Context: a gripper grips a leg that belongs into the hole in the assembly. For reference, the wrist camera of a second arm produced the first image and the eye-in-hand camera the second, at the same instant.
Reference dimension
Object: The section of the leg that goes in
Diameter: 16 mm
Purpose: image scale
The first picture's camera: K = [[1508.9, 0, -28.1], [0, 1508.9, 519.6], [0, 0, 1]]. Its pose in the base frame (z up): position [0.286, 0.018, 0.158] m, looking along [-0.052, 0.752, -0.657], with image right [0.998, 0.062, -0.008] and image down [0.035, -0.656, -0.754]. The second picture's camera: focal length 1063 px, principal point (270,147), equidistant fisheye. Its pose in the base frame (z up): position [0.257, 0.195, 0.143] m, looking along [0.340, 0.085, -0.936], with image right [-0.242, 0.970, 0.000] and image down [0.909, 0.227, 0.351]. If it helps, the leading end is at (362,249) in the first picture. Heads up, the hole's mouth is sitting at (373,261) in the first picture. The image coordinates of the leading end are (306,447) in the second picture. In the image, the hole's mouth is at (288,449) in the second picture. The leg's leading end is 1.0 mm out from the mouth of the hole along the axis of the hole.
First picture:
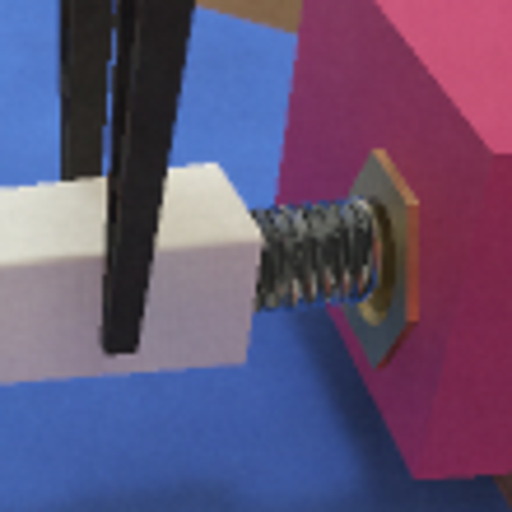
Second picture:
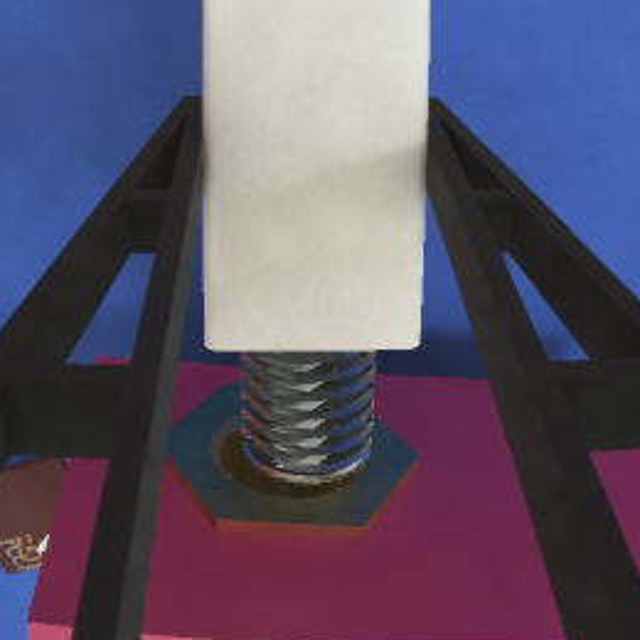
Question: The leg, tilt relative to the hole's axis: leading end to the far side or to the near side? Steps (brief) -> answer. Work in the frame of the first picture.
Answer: If it were straight, the leg would be seen about 71° from end-on
It's seen about 67° from end-on
Its tail end leans 71 - 67 = 4° to the near side, so its leading end points to the far side
So: Far side

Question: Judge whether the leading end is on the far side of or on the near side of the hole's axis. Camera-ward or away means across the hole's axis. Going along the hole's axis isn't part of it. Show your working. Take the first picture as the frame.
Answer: The first picture: leading end at (362,249), hole at (373,261)
The second picture: leading end at (306,447), hole at (288,449)
Let g be the gap along the axis, d the offset away from the first picture's camera, and s the offset downward in the first picture
s ≈ -1.8 mm
In the first picture it looks 1.5 mm out along the axis: 0.94 g + 0.33 d = 1.5
In the second picture it looks 2.2 mm across the axis (right is positive): 0.8 d - 0.6 s = 2.2
Solving: g = 1.1 mm, d = 1.4 mm
So: Far side

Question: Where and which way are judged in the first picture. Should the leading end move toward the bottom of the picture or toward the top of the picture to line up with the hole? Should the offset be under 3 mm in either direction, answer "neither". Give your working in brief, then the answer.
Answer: Leading end at (362,249), hole at (373,261)
Gap along the axis ≈ 1.0 mm
Pushed straight in, it lands at (369,249)
Its miss has a component of 12.2 px toward the top of the picture
Scale that way ≈ 6.78 px/mm
Offset = 12.2 / 6.78 = 1.8 mm
So: neither

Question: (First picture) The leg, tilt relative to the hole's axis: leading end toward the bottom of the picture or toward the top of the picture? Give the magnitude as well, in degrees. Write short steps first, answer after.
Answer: Leading end at (362,249)
50 mm back along its center line: (36,283)
If it were straight, that would be at (31,270)
The difference has a component of 12.6 px toward the bottom of the picture
At about 6.93 px/mm, that's 12.6 / 6.93 = 1.8 mm
Its tail end leans asin(1.8 / 50) = 2° that way, so its leading end points toward the top of the picture
So: 2 degrees up
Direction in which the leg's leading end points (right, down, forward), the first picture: [0.98, -0.12, 0.14]
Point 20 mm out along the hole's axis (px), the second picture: (303,307)
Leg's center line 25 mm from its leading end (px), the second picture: (310,264)
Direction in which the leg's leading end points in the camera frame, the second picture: [0.00, 0.93, 0.36]
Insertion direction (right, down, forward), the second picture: [-0.08, 0.93, 0.35]
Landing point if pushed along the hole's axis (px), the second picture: (306,453)
